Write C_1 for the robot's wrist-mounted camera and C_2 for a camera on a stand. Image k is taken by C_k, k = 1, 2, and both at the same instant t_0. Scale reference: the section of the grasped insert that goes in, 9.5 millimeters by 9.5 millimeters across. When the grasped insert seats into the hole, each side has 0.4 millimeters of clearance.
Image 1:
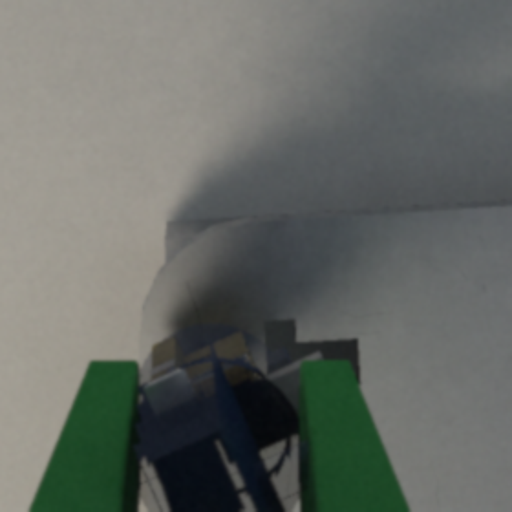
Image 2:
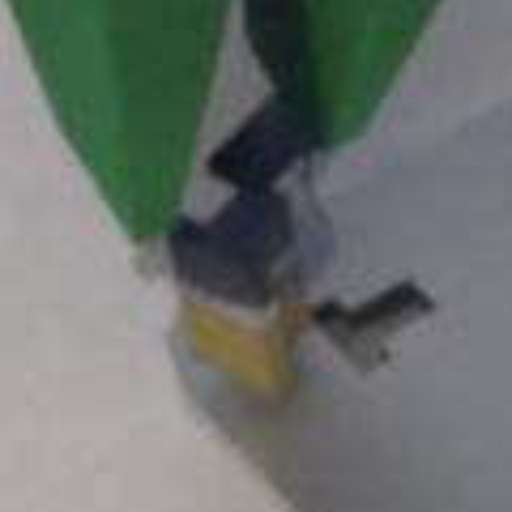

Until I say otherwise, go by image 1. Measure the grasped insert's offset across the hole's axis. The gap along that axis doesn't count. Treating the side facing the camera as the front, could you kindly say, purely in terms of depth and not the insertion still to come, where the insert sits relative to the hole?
In front of it

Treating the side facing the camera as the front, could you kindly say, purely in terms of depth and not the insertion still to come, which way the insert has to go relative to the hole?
Toward the back

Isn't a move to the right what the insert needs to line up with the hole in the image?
Yes

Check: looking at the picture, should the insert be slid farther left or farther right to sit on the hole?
Farther right

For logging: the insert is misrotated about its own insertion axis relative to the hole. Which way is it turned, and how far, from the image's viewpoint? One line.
counterclockwise 20 degrees

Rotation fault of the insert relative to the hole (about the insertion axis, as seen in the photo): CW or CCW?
CCW
